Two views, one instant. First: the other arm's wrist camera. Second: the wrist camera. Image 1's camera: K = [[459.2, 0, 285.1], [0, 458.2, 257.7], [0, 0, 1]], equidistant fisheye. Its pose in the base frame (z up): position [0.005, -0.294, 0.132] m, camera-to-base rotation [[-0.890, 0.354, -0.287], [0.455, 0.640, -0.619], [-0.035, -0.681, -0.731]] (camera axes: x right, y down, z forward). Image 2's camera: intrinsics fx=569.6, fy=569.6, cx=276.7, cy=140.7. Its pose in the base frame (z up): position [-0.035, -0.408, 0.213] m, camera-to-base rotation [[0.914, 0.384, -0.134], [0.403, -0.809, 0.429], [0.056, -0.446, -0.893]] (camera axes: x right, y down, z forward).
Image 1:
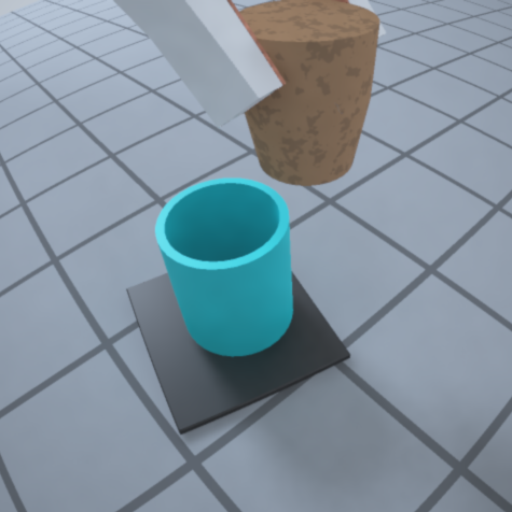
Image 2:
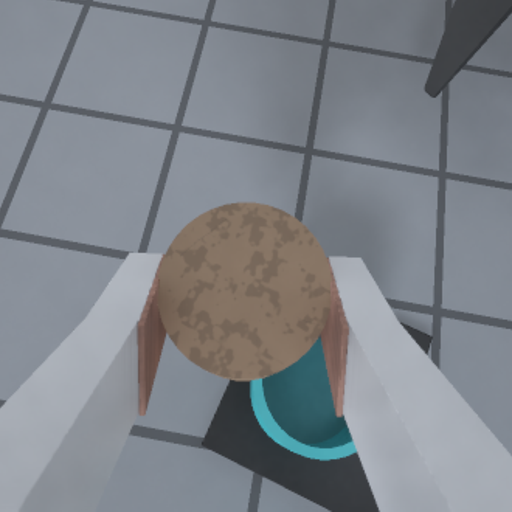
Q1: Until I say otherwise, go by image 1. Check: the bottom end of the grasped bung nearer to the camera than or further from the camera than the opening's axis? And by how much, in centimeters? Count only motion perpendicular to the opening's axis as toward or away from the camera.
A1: 0.6 cm further
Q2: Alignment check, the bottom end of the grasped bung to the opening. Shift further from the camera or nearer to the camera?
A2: nearer
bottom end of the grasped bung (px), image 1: (306, 157)
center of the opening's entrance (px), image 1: (221, 218)
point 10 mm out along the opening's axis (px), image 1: (216, 191)
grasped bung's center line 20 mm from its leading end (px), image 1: (305, 91)
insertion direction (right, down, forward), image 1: [0.04, 0.68, 0.73]
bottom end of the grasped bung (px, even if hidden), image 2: (244, 318)
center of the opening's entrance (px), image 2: (323, 379)
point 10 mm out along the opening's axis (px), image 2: (328, 376)
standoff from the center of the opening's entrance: 1.4 cm
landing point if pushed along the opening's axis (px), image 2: (244, 327)
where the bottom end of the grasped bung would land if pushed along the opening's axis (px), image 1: (306, 197)
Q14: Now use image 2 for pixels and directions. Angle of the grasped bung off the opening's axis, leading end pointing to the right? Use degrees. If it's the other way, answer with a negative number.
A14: 0
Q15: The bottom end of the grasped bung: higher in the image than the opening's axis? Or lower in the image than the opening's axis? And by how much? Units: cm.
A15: 1.3 cm higher
